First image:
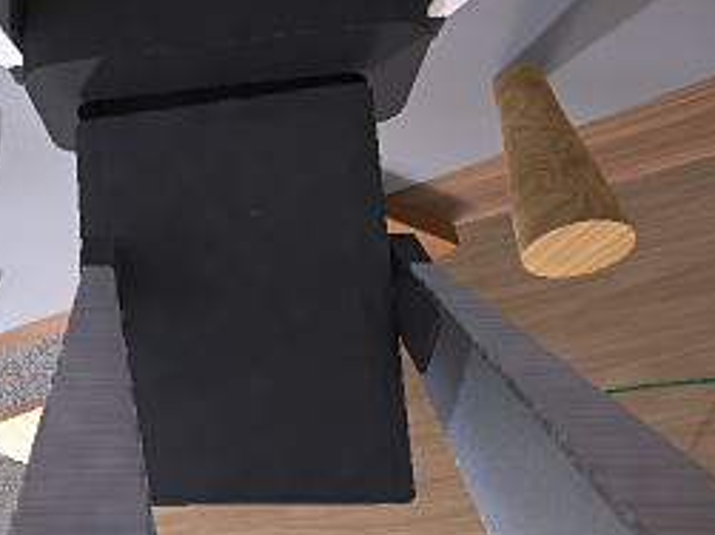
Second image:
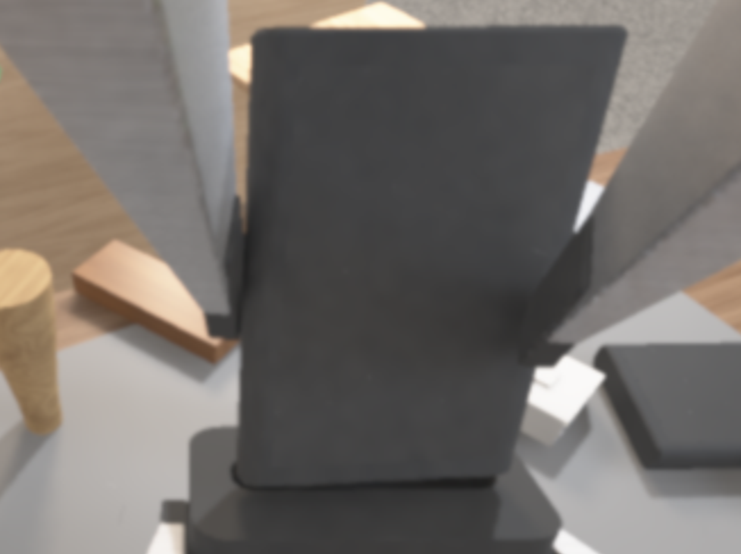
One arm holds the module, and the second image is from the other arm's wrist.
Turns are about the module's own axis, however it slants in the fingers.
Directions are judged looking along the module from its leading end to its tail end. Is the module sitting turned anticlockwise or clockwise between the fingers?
Clockwise
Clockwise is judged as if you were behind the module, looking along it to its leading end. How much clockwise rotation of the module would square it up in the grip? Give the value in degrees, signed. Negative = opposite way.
17
